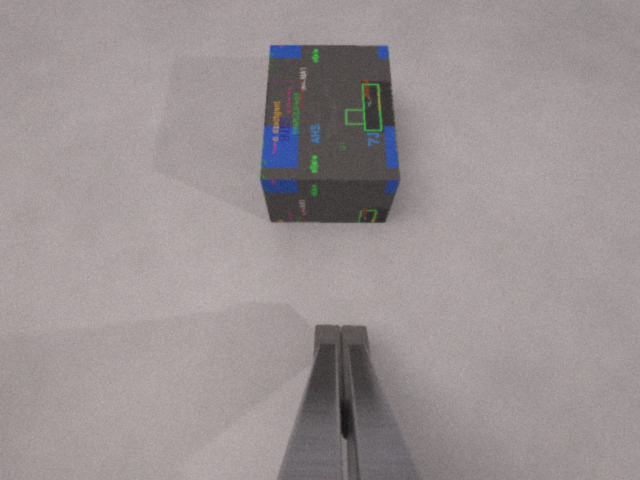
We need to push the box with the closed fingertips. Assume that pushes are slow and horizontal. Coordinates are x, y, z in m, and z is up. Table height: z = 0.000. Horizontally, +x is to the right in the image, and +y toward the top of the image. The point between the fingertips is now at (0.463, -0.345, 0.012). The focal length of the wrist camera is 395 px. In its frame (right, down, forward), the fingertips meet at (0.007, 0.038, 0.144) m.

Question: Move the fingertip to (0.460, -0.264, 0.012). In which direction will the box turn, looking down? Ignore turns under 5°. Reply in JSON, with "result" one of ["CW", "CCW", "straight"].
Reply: {"result": "straight"}

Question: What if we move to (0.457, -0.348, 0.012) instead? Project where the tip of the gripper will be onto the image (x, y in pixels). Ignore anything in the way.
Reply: (322, 351)
